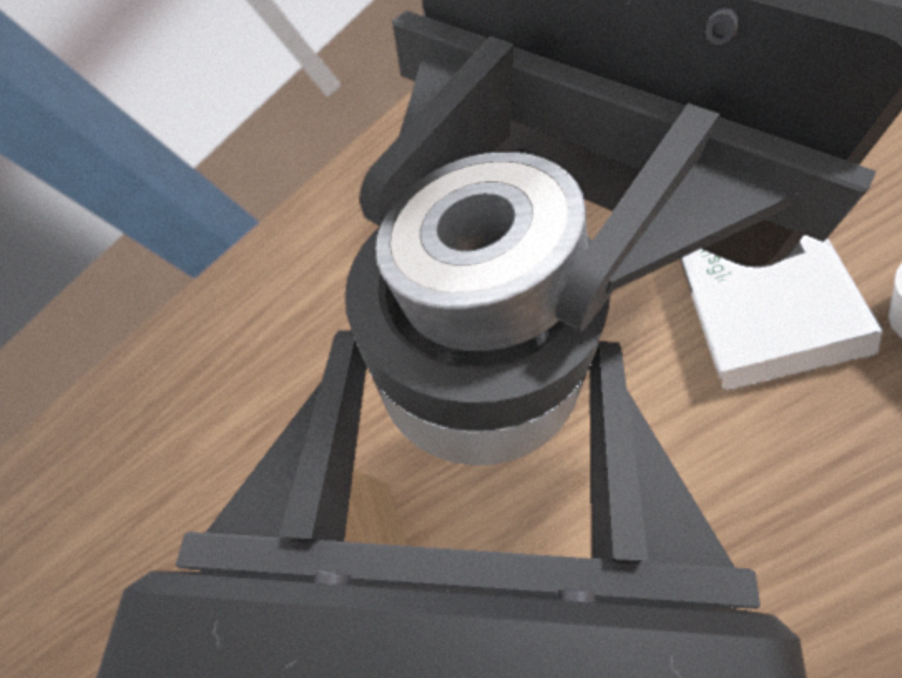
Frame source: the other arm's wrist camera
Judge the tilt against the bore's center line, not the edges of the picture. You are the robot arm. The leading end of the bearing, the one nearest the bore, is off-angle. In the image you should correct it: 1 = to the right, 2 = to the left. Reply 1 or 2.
2

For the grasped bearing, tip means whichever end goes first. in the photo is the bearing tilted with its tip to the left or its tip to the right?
right

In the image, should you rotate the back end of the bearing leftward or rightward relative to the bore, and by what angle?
Rightward, 13°

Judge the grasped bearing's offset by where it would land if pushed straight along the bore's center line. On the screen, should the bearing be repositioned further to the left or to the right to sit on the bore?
It should be repositioned further to the left.

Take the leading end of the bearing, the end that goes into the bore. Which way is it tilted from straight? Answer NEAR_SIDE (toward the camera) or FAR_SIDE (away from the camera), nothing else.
NEAR_SIDE
